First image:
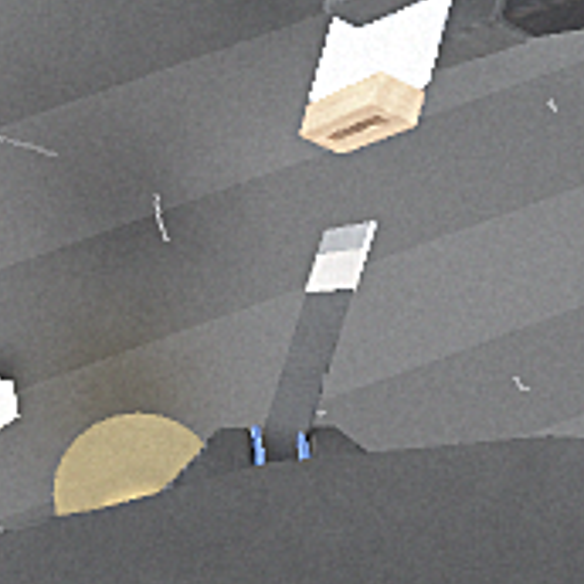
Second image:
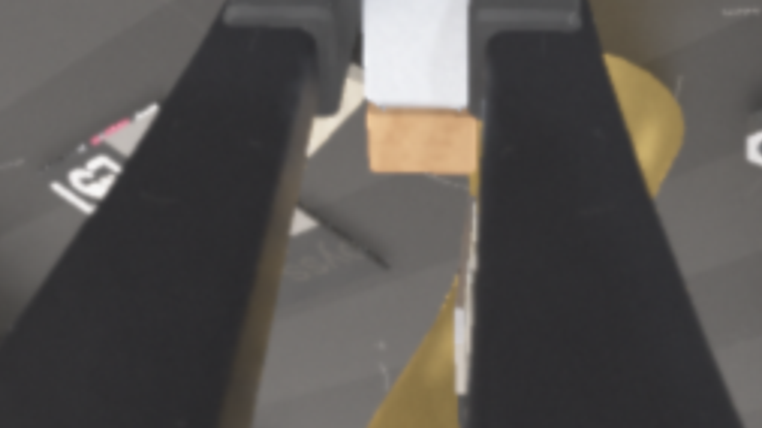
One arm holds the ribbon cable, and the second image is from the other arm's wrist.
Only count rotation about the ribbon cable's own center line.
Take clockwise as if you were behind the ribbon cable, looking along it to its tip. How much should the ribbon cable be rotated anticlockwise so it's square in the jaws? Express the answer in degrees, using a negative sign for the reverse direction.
+21

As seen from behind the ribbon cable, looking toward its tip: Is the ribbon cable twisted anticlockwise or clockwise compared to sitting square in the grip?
Clockwise
